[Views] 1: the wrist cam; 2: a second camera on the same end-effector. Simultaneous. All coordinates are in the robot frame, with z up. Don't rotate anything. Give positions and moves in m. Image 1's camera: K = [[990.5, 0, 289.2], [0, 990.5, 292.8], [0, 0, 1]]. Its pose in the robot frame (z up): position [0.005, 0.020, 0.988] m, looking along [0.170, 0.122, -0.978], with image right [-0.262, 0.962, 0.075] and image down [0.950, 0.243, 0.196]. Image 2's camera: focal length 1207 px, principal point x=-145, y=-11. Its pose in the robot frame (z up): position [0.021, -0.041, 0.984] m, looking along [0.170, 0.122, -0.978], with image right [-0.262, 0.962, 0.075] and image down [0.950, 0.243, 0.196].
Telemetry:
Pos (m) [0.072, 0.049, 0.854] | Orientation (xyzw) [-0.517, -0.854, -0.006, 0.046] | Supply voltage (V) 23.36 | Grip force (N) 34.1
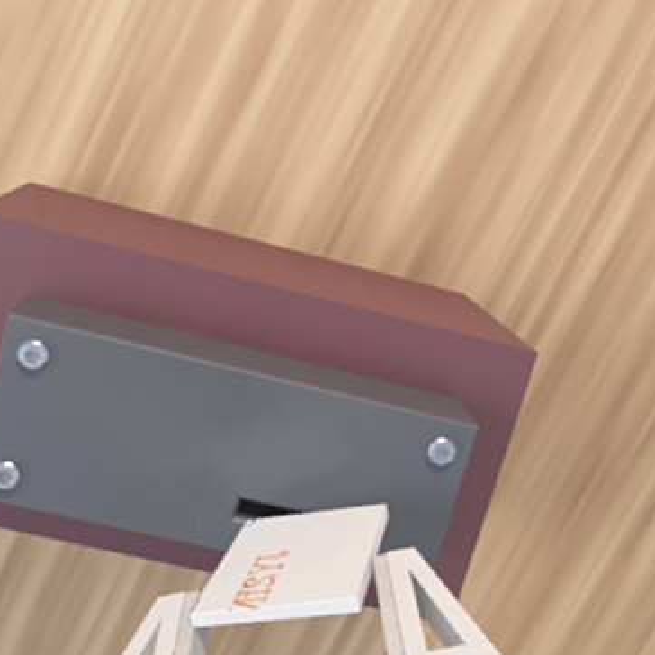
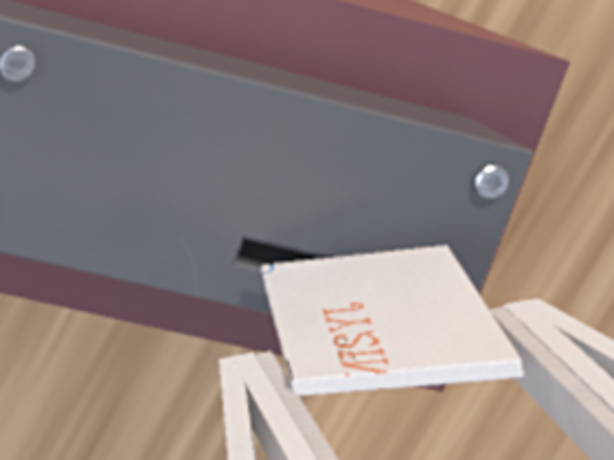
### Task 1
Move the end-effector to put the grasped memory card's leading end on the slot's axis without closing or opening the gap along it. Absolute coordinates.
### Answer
[0.076, 0.049, 0.854]
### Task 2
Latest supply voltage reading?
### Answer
23.36 V
